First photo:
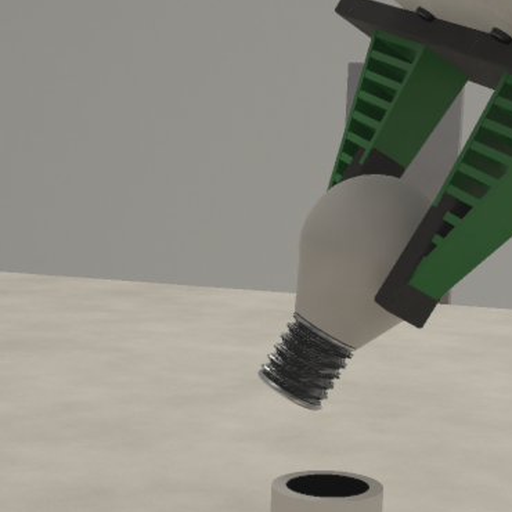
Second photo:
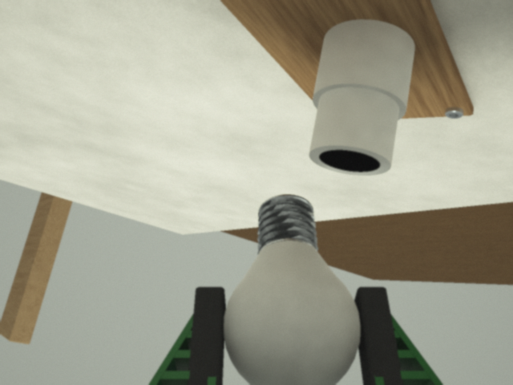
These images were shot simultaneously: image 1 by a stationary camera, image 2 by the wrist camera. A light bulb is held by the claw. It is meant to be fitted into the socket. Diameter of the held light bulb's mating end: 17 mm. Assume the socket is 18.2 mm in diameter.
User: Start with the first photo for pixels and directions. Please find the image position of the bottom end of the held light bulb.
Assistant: (287, 392)
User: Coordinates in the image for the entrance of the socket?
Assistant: (327, 485)
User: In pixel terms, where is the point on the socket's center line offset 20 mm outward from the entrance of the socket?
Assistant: (332, 395)
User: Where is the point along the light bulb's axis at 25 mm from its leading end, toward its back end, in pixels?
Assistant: (345, 298)
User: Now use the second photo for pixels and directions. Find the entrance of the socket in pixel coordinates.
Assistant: (349, 161)
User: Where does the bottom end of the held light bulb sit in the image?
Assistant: (285, 211)
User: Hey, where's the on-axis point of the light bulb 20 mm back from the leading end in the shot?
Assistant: (288, 268)
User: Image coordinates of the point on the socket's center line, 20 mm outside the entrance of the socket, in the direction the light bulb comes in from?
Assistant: (338, 226)
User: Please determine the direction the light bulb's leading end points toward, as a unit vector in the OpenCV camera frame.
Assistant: [0.00, -0.75, 0.66]
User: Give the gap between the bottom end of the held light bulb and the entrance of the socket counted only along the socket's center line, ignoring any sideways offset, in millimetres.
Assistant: 17.6
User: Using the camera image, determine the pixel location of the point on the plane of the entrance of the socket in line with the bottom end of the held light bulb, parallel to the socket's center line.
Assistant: (296, 155)
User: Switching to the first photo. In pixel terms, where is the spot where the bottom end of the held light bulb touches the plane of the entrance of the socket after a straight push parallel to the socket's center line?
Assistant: (284, 468)
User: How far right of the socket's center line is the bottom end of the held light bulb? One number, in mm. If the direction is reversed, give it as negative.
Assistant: -9.8
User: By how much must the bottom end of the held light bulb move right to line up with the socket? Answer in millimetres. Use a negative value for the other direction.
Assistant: 9.8
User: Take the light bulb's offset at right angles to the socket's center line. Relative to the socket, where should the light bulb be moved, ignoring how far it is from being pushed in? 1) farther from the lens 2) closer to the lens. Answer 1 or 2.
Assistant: 2
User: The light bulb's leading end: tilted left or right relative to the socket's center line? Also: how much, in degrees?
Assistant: 28 degrees left
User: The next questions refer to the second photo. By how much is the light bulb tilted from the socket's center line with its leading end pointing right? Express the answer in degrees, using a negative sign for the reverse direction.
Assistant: -12
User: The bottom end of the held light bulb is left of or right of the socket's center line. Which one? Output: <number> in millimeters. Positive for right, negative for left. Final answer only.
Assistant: -15.8
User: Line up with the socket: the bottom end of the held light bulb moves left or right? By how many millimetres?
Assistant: 15.8 mm right
